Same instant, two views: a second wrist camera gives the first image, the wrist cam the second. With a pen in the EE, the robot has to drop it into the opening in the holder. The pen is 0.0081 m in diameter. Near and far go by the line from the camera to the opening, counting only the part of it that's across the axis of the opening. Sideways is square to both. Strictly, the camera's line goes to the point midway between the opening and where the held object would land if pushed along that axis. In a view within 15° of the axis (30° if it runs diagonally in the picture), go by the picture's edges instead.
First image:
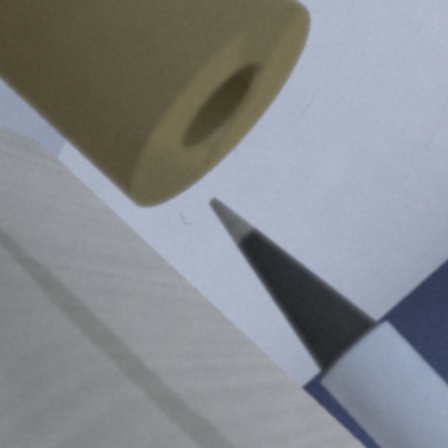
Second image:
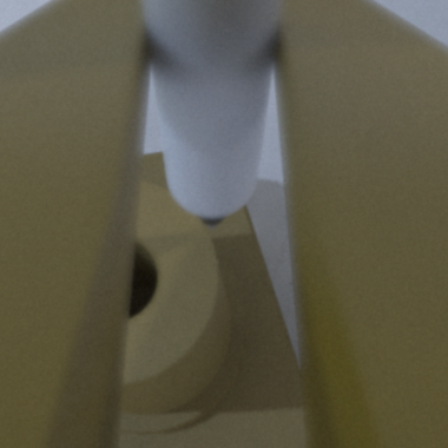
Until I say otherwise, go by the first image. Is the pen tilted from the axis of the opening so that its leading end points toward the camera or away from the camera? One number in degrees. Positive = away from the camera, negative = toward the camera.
-0.4

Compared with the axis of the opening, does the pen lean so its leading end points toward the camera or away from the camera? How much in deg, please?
Toward, 0.4°

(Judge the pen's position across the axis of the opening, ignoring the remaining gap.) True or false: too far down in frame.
True

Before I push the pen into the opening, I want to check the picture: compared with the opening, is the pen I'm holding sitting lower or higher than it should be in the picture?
lower

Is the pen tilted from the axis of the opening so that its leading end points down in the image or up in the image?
Up

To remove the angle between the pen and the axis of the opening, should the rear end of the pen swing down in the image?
No

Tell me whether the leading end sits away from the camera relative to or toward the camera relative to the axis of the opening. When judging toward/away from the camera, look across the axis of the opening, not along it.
Away

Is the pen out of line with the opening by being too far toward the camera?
No
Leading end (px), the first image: (212, 200)
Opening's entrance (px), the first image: (222, 109)
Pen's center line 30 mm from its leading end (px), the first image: (435, 439)
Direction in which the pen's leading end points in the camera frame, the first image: [-0.66, -0.73, 0.15]
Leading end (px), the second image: (212, 225)
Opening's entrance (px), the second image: (114, 277)
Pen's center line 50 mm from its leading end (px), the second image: (212, 36)
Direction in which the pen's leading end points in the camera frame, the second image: [0.00, 0.39, 0.92]
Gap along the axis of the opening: 2.1 mm
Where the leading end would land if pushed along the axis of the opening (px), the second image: (213, 230)
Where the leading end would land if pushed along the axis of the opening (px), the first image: (196, 185)
